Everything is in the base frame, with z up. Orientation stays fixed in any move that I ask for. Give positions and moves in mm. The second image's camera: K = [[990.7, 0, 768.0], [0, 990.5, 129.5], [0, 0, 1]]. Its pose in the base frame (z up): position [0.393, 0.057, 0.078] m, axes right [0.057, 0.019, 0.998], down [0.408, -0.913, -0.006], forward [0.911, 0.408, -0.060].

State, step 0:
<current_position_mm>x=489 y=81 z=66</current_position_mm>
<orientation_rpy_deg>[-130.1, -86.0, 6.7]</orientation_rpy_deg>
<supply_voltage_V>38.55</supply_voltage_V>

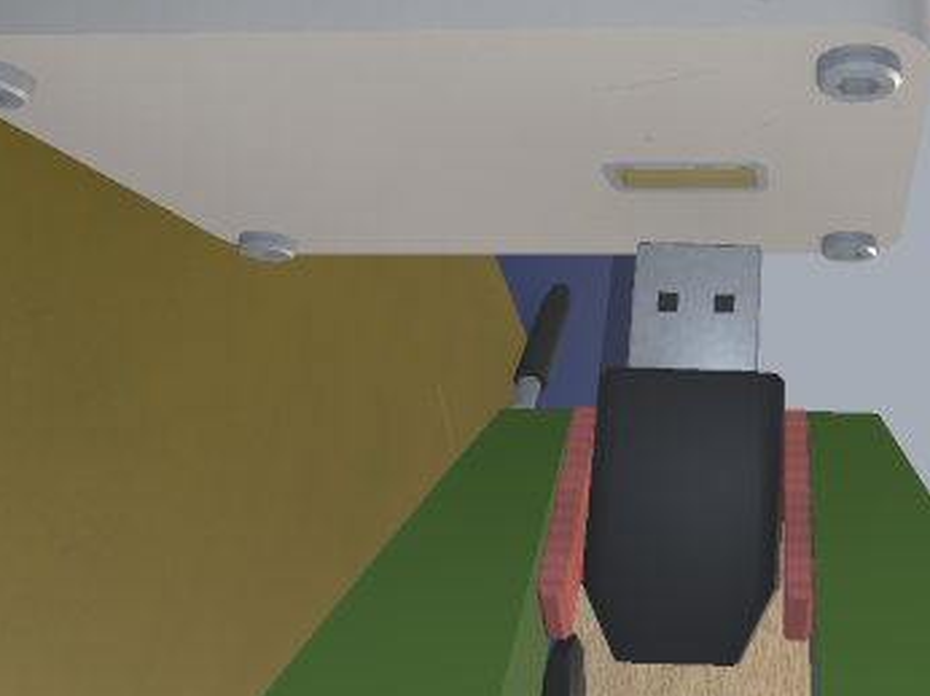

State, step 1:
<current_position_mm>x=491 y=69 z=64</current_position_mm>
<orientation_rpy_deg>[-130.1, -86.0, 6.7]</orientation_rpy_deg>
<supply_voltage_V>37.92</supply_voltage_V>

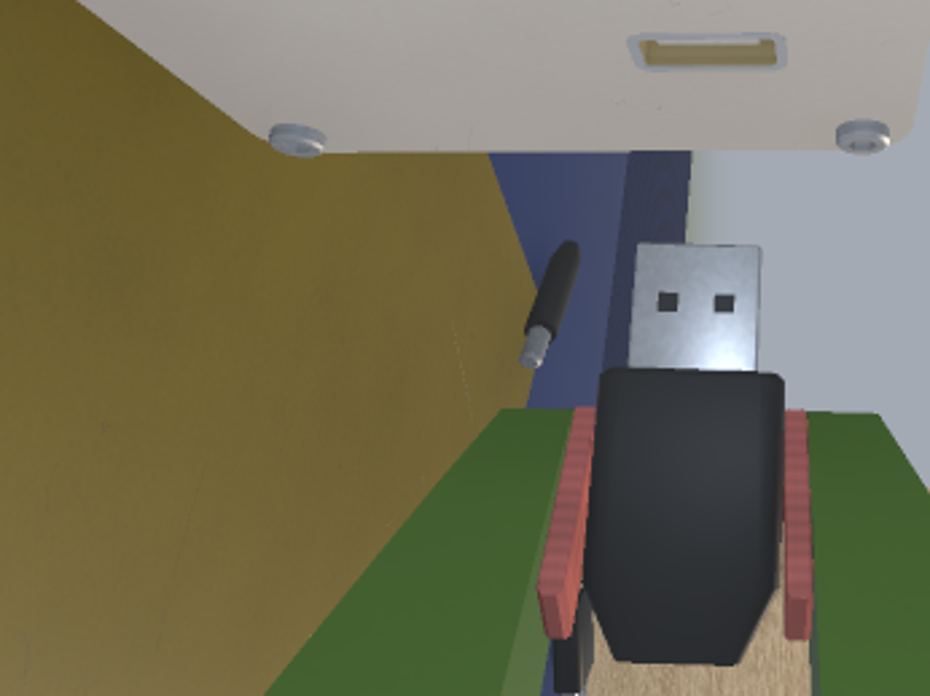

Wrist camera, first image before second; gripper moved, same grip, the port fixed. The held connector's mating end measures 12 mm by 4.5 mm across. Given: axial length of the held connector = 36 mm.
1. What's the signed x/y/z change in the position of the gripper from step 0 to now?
x=2 y=-12 z=-2
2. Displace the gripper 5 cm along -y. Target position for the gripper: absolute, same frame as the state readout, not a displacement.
x=491 y=19 z=64
